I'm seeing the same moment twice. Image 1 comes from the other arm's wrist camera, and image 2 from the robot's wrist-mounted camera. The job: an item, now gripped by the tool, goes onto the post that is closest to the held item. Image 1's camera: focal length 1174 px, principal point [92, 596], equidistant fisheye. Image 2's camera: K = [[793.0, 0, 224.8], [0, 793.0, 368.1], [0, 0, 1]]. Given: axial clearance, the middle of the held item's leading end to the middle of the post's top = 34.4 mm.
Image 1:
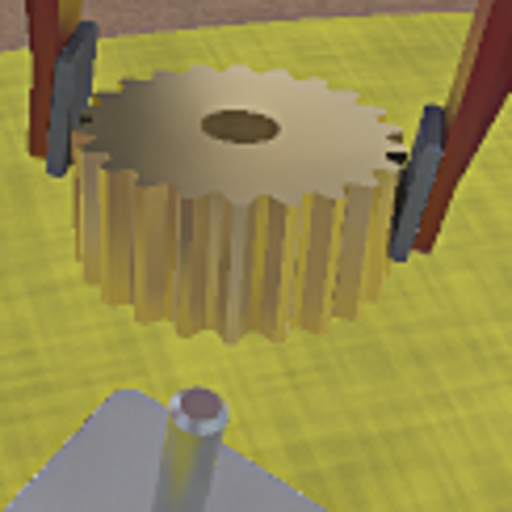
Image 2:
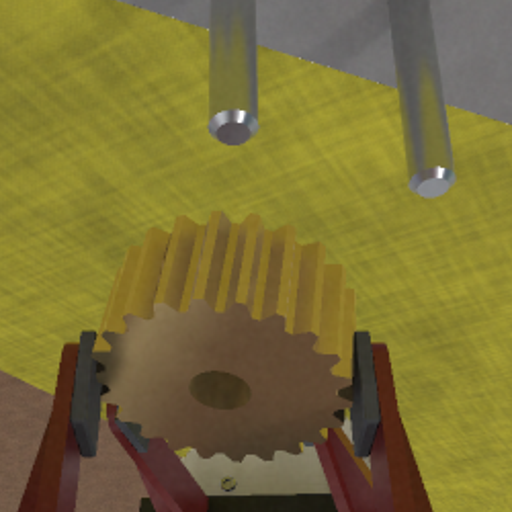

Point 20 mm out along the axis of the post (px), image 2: [233, 226]
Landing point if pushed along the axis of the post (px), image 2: [233, 139]
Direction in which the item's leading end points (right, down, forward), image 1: [0.02, 0.67, 0.74]
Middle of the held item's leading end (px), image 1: [232, 253]
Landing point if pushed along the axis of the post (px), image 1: [199, 412]
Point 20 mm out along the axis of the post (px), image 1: [219, 317]
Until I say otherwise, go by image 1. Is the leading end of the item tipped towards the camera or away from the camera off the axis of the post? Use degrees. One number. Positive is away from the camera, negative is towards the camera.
-14
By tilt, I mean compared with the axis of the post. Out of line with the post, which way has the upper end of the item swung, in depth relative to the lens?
Away from the lens
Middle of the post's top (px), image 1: [200, 404]
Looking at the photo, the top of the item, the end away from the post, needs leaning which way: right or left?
right
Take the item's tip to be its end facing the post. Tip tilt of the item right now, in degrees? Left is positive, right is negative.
-7°
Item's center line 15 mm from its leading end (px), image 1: [239, 147]
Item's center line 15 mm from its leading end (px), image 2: [222, 376]
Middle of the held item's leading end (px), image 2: [234, 305]
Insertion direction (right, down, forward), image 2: [0.00, -0.91, 0.41]
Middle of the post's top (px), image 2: [233, 133]
